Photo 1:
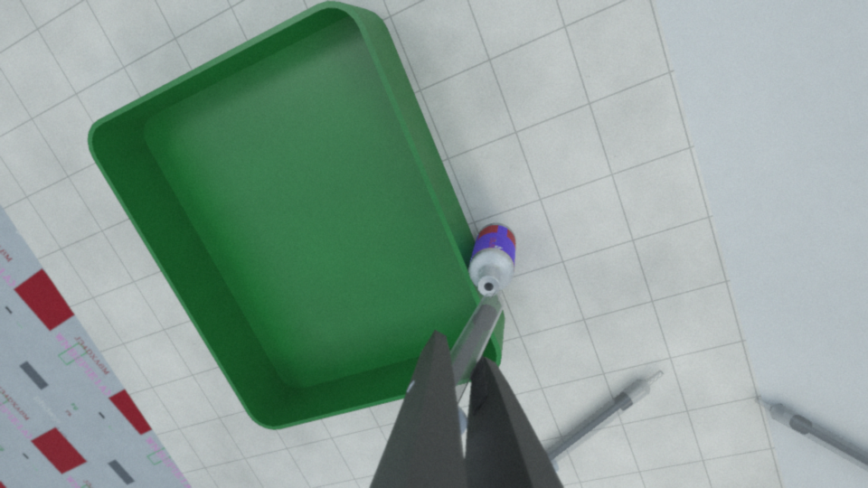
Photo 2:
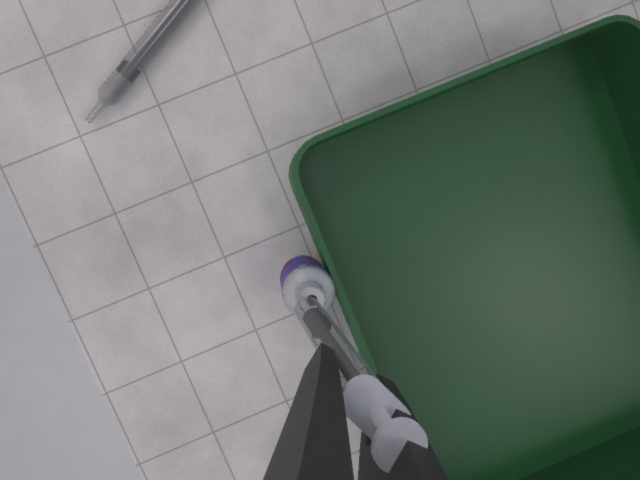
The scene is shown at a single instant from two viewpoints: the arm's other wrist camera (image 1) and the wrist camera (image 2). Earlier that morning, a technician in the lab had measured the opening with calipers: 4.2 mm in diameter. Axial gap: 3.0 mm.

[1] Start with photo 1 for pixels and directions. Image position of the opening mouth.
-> (488, 286)
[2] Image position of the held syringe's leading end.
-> (498, 292)
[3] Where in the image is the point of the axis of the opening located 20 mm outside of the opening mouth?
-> (485, 308)
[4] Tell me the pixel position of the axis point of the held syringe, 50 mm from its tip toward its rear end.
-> (471, 343)
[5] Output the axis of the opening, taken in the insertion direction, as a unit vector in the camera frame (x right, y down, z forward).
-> [0.17, -0.35, 0.92]
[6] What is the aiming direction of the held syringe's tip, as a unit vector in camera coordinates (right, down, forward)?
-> [0.30, -0.25, 0.92]
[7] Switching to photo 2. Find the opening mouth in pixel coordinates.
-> (312, 300)
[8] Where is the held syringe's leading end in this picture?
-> (300, 299)
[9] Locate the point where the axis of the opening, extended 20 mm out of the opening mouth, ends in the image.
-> (316, 311)
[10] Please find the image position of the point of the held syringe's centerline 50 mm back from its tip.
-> (333, 347)
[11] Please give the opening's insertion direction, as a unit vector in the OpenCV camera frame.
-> [-0.09, -0.08, 0.99]
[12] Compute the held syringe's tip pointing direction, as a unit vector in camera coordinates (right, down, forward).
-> [-0.21, -0.18, 0.96]
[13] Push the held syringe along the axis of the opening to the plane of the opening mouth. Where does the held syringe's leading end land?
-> (300, 297)
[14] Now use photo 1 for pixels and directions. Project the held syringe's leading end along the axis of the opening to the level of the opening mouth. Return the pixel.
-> (498, 289)
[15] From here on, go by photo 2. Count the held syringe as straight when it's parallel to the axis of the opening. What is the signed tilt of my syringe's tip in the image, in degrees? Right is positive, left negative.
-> -7°
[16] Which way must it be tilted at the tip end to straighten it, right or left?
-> right
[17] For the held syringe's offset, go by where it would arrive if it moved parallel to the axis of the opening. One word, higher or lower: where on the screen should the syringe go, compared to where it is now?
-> lower
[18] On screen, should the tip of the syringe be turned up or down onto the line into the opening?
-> down
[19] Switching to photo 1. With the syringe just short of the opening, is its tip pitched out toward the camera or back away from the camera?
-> Back away from the camera
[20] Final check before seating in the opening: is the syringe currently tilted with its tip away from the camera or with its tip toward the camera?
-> It is tilted with its tip 5° away from the camera.
